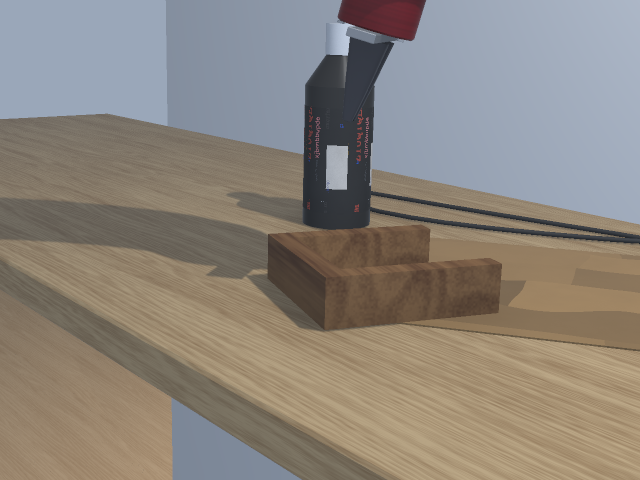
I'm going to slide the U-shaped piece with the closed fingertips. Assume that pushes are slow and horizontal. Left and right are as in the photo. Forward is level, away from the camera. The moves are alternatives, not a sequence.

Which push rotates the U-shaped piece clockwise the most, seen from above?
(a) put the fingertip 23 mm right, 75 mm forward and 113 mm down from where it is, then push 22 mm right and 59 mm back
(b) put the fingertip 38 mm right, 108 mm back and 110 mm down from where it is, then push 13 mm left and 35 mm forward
(a)
